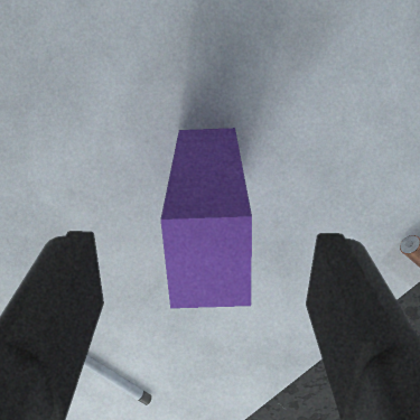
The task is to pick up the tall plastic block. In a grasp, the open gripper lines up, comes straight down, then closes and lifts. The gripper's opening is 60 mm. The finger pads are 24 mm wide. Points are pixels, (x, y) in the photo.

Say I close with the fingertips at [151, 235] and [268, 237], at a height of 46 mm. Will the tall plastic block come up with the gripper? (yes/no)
yes
